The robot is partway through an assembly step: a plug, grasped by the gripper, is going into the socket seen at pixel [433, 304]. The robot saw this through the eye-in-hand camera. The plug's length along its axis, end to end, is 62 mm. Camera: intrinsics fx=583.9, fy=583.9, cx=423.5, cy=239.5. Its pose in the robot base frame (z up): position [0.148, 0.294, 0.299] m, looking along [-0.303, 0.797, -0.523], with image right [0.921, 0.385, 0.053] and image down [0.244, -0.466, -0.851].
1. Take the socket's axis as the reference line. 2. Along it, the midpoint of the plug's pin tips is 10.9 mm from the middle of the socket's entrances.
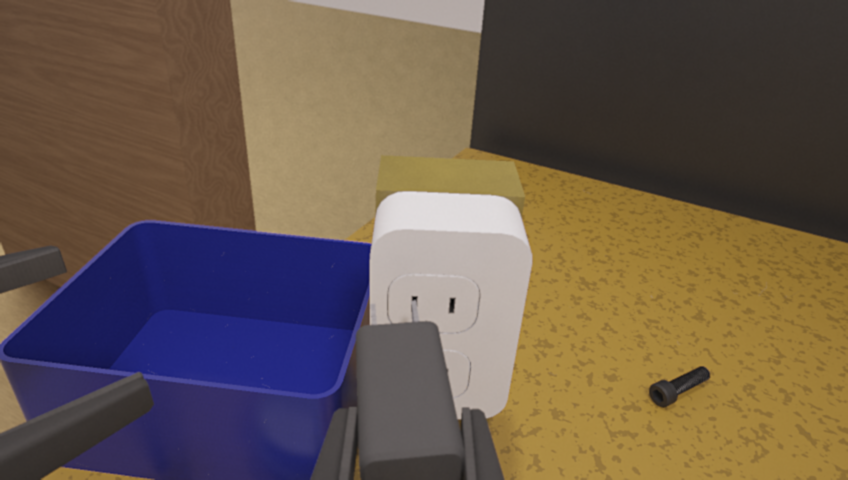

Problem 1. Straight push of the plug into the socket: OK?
No. Tilt the plug's tail end 6.7° left, pivoting on its tip. Roll it 2.9° clockwise, as seen from its tail end. Shift the plug 12.9 mm right and 6.4 mm away from the camera. Then push it straight in.

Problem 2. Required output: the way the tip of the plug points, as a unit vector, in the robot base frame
[-0.49, 0.87, 0.01]

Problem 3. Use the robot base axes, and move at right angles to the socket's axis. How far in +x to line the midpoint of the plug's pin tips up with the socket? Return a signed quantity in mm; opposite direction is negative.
12.0

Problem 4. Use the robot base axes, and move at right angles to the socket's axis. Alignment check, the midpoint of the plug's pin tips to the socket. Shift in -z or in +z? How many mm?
6.0 mm -z

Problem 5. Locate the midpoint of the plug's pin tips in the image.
(393, 309)

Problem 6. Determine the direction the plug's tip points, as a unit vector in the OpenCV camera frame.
[-0.12, -0.53, 0.84]

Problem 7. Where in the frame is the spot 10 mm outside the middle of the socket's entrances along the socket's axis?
(433, 323)

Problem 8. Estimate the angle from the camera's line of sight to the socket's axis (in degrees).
37.9

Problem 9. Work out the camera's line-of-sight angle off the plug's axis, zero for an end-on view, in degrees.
39.1

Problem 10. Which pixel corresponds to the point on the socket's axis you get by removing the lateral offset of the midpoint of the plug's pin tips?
(433, 325)

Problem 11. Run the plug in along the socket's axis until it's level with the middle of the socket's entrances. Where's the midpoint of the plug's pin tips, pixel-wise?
(394, 288)
